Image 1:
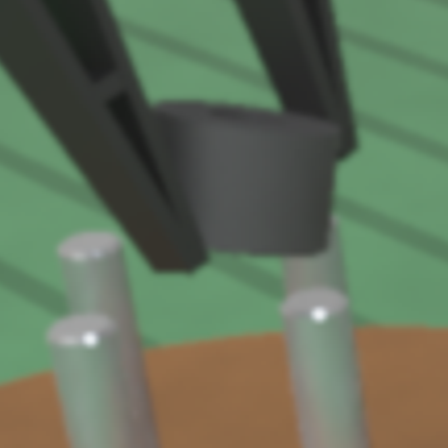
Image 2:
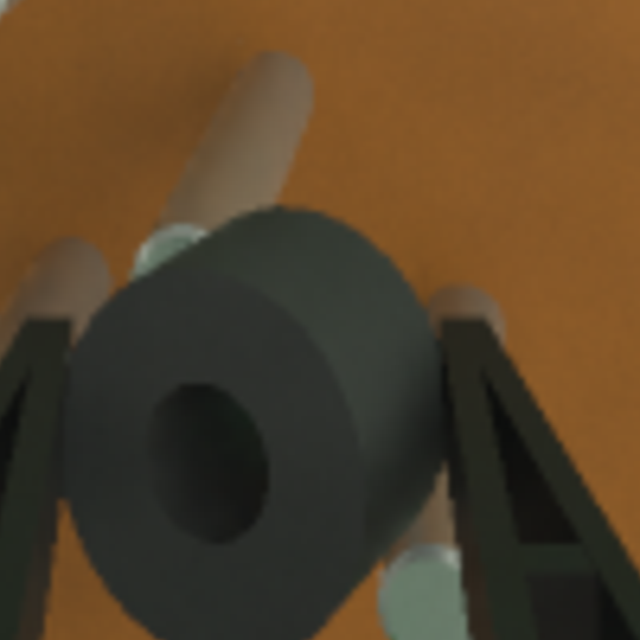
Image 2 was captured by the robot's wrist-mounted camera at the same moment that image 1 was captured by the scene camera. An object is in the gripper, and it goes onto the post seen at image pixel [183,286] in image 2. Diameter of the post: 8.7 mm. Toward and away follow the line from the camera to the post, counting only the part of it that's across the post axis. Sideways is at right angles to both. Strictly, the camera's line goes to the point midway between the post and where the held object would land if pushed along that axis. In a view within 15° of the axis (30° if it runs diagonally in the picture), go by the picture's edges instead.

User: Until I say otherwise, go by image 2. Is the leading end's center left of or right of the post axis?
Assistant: Right
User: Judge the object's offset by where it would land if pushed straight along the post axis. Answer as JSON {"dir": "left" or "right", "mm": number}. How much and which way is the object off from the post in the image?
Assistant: {"dir": "right", "mm": 10.7}
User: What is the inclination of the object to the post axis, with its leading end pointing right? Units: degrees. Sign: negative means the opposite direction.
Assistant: 17
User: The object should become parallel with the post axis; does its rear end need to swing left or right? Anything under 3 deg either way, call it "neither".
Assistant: Right
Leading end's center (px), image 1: (235,238)
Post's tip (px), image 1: (313,300)
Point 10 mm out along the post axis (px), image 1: (302,227)
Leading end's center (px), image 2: (302,378)
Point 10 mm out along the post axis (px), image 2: (157,340)
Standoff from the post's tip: 12.5 mm
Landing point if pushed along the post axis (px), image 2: (323,306)
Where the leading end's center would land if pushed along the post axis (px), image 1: (250,330)
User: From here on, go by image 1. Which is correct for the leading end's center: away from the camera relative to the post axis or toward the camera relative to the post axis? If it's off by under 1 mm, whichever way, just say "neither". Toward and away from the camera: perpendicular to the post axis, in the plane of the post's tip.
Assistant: Toward
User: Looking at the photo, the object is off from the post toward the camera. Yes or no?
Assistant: Yes
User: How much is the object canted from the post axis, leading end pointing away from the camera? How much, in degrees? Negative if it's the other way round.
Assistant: -11
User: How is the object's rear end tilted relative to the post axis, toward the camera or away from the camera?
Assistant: Away
